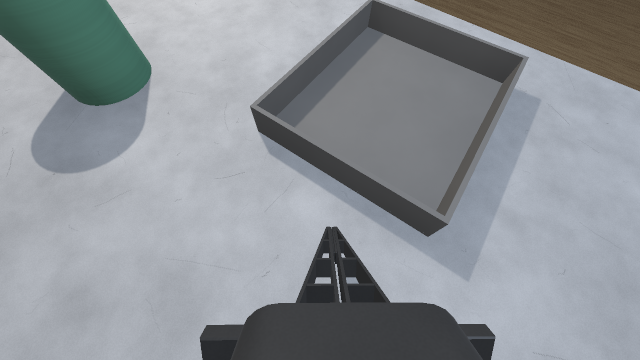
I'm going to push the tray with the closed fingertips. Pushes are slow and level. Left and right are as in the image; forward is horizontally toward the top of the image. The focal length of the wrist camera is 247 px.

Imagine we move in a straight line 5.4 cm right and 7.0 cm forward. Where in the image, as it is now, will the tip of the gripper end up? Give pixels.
(396, 147)

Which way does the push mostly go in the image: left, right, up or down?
up

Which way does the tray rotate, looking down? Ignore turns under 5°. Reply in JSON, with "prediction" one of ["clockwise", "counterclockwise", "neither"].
{"prediction": "counterclockwise"}

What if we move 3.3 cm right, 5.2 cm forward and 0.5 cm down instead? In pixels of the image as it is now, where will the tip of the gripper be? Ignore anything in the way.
(370, 169)
